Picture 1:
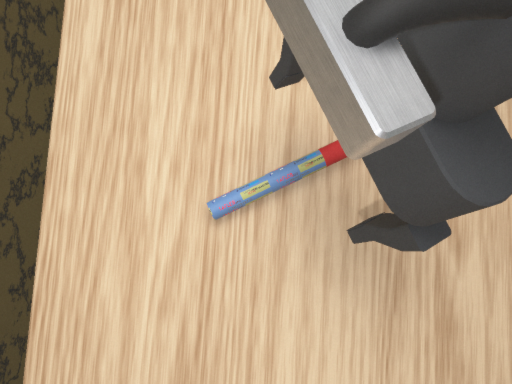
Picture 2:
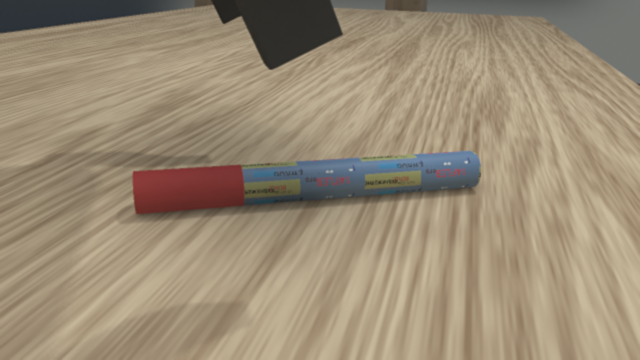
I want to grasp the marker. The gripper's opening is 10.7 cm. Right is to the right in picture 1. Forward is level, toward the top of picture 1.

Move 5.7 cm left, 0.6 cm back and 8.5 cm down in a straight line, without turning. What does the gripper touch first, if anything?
The table
